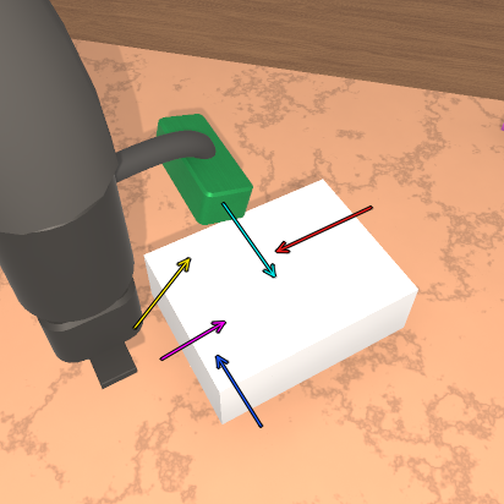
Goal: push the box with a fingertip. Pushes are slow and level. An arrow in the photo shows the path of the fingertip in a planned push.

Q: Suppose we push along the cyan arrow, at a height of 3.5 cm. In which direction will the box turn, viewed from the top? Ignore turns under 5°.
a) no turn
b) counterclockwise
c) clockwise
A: a
